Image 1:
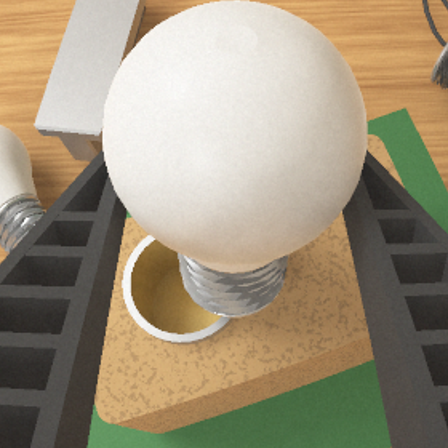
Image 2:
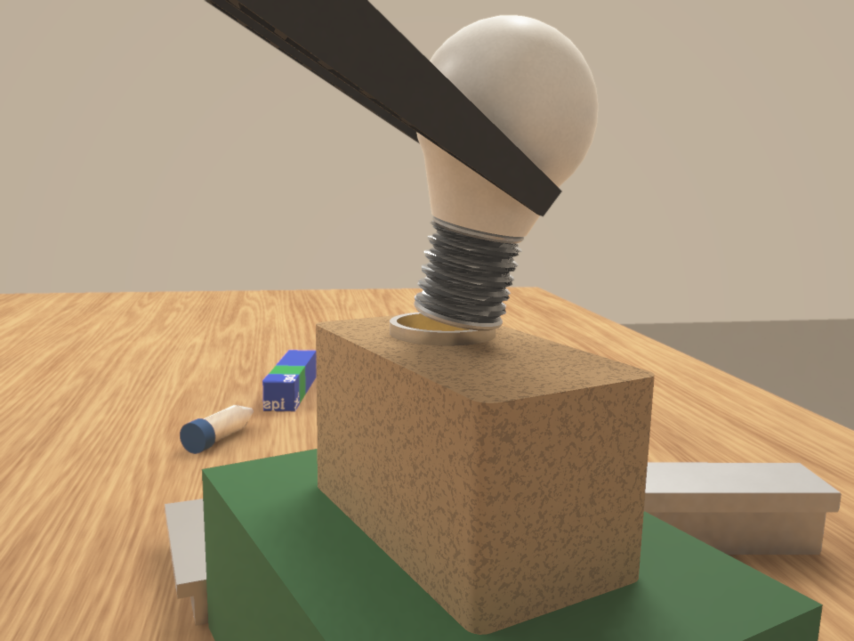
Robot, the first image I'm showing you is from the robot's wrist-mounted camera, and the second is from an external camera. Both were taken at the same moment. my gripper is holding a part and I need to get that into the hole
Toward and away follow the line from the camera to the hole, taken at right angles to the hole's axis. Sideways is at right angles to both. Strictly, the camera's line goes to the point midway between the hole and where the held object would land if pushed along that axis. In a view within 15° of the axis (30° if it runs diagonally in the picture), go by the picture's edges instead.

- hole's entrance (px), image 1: x=182, y=281
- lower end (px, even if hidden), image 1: x=233, y=271
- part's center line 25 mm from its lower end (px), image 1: x=234, y=219
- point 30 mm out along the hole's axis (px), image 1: x=156, y=243
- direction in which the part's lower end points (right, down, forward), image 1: [-0.01, 0.58, 0.82]
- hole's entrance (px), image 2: x=443, y=321
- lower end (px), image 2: x=457, y=315
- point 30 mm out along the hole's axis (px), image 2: x=445, y=218
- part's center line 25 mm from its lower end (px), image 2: x=478, y=227
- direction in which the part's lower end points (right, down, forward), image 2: [-0.21, 0.94, 0.26]
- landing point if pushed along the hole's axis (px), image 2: x=457, y=330
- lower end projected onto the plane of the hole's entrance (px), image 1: x=235, y=276
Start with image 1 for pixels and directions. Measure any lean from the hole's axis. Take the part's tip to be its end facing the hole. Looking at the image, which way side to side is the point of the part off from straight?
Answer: Left
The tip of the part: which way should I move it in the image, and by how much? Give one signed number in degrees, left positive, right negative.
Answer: -11°
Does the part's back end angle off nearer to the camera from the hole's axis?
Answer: no
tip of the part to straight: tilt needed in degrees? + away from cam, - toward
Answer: +6°
